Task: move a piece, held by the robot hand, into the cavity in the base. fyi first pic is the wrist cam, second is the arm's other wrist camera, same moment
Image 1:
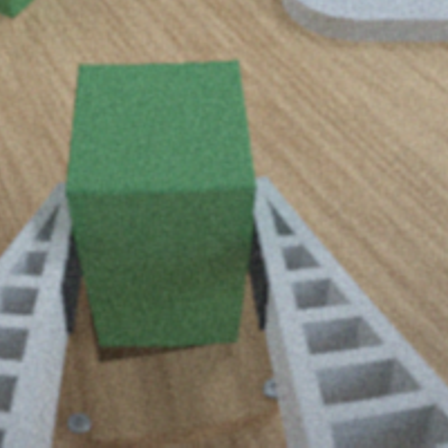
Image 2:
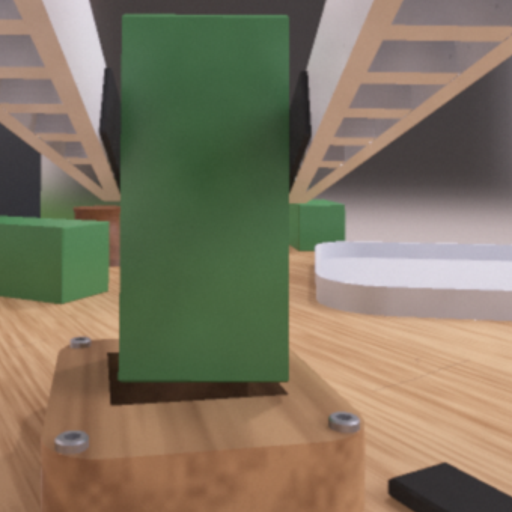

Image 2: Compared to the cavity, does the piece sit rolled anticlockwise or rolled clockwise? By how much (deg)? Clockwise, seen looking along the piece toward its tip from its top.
clockwise, 10°
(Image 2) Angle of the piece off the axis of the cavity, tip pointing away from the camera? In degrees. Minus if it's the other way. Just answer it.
0
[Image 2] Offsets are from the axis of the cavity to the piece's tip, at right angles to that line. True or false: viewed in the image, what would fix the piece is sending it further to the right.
False
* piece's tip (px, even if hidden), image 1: (168, 291)
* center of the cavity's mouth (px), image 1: (155, 296)
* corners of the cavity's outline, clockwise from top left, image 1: (80, 253), (206, 233), (238, 339), (97, 363)
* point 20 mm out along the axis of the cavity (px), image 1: (152, 263)
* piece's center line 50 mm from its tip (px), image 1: (163, 193)
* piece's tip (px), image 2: (204, 357)
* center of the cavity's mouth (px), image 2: (188, 371)
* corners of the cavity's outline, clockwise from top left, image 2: (107, 352), (247, 345), (289, 394), (110, 406)
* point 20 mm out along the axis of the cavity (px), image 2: (189, 284)
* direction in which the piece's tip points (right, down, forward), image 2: [0.00, 1.00, -0.03]
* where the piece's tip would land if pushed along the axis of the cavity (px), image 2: (203, 371)
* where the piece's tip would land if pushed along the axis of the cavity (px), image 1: (168, 297)
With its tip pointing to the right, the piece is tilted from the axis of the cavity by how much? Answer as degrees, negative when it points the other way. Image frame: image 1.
0
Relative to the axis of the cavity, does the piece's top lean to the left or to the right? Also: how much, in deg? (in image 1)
0°
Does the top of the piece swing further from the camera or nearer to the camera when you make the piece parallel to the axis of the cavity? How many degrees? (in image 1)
0°
